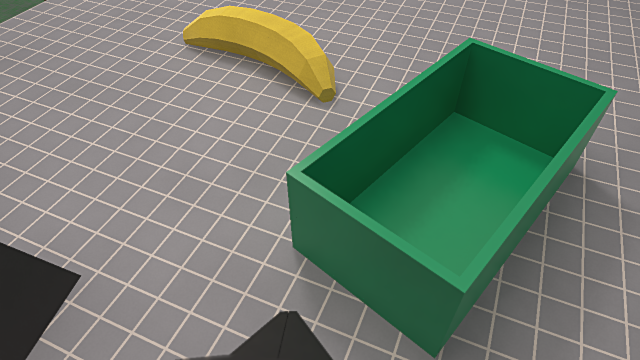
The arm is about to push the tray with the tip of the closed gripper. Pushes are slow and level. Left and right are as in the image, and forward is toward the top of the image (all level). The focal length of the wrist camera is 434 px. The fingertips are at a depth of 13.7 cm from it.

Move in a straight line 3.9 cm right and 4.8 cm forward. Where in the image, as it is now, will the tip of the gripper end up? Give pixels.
[393, 208]

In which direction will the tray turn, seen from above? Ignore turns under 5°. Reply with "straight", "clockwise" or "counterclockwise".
straight
